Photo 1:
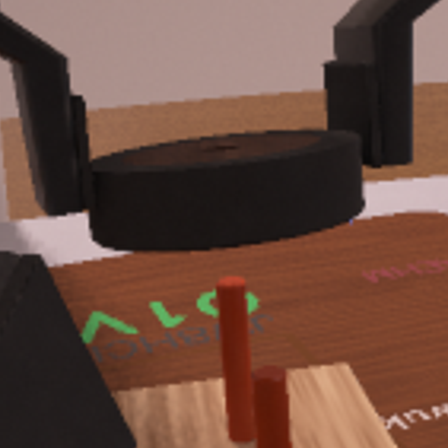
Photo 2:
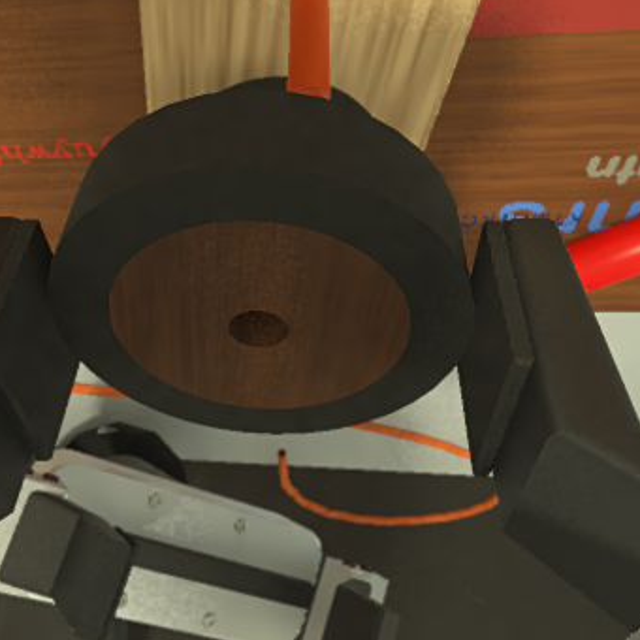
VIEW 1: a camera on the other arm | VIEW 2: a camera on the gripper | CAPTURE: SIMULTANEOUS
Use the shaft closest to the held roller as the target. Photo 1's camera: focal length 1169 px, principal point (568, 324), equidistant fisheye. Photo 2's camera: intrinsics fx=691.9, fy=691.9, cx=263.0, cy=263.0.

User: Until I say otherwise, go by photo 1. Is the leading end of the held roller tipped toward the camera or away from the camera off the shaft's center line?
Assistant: Toward

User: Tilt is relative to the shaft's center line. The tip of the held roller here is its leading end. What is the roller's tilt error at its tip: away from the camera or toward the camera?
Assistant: The tip is off by 7° toward the camera.

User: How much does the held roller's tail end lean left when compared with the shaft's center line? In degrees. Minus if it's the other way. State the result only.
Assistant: 3

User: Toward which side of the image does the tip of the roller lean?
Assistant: Right

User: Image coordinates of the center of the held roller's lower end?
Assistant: (228, 222)

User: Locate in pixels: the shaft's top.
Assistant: (268, 371)

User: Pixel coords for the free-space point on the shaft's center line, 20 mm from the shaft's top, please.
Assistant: (262, 274)

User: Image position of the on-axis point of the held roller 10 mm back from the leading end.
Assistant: (222, 168)

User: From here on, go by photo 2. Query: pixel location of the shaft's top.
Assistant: (308, 105)

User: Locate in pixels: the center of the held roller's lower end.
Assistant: (265, 248)

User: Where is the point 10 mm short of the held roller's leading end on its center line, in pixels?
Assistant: (260, 306)

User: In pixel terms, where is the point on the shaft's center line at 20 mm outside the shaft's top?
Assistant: (307, 199)

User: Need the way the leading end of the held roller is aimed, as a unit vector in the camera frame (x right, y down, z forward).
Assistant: [0.07, -0.73, 0.68]

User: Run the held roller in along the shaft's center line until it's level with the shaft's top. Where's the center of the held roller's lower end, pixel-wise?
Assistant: (273, 97)

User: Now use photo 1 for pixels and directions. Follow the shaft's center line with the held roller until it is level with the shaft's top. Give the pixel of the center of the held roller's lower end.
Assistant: (238, 373)
